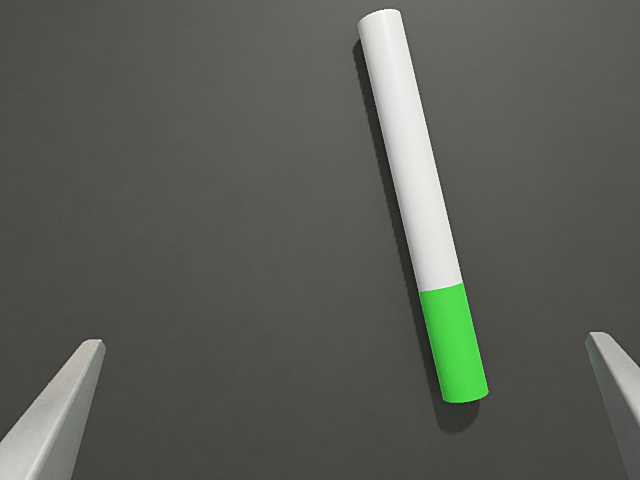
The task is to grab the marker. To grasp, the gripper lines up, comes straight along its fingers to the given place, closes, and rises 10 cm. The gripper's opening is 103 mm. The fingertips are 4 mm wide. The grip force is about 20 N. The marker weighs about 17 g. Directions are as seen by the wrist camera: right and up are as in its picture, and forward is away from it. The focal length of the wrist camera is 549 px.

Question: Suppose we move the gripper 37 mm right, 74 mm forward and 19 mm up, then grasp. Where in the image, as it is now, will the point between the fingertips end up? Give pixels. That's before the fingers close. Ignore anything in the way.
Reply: [438, 247]

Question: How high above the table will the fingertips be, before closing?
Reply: 16 mm

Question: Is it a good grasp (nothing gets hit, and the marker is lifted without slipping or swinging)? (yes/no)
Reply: no

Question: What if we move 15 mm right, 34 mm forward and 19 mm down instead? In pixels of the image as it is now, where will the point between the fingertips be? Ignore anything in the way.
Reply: [392, 386]

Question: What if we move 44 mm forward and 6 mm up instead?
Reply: [335, 293]

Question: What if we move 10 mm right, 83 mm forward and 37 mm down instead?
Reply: [359, 401]

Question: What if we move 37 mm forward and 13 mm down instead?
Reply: [336, 361]

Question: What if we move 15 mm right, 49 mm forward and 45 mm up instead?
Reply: [386, 161]

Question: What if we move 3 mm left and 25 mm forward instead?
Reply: [324, 323]
